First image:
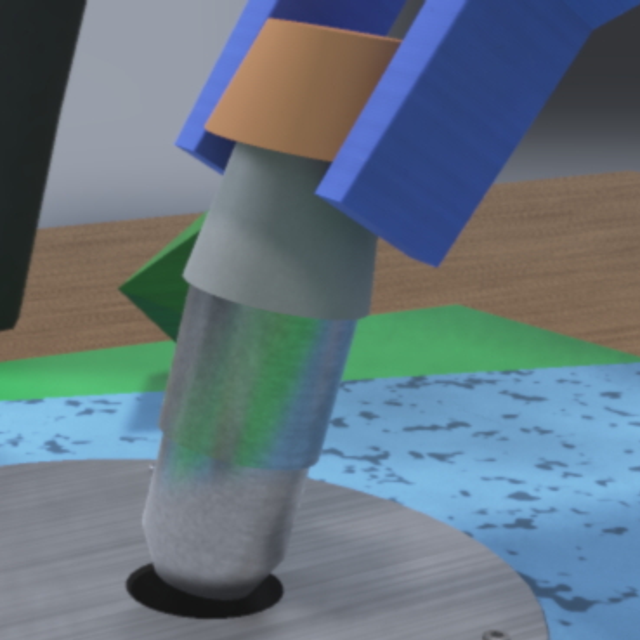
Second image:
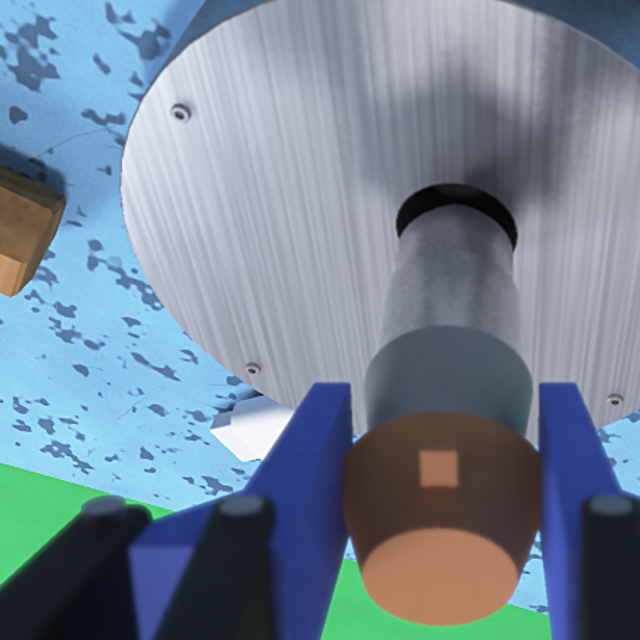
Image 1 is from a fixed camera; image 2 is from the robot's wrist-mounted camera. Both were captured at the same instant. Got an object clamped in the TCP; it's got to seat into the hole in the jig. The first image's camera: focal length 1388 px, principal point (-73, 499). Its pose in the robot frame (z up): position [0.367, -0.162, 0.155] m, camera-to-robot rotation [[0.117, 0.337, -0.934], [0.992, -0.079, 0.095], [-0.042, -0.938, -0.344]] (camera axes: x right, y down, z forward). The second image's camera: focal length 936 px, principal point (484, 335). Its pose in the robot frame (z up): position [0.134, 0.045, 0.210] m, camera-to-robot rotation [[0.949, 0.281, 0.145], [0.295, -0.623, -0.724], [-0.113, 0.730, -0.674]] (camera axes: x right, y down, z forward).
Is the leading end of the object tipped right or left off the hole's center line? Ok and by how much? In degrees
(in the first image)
Left, 11 degrees

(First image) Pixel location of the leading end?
(203, 577)

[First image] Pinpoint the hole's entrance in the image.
(203, 586)

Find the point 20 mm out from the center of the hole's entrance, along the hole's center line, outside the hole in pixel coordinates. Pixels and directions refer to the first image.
(207, 478)

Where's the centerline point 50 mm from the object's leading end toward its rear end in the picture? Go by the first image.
(273, 298)

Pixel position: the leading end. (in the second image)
(455, 238)

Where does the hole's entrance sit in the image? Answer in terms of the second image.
(456, 232)

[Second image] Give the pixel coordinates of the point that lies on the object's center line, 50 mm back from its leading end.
(448, 388)

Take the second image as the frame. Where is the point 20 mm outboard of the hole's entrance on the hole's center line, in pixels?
(443, 295)

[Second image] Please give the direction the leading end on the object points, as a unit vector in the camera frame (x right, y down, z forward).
[0.00, -0.61, 0.79]

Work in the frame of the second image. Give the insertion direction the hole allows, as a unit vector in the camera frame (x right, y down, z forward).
[0.11, -0.73, 0.67]

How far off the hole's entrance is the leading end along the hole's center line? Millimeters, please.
1.8 mm

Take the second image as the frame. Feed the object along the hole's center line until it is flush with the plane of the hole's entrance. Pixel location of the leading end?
(456, 233)

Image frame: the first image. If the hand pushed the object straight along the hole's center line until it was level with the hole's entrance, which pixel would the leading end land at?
(202, 586)
